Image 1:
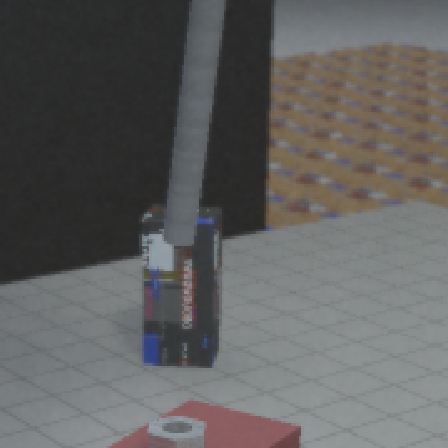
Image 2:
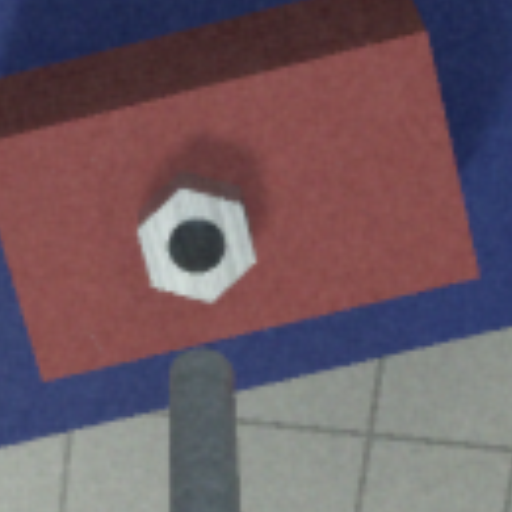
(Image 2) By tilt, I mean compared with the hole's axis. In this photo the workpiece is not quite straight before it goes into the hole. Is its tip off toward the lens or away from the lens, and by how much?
Toward the lens, 9°
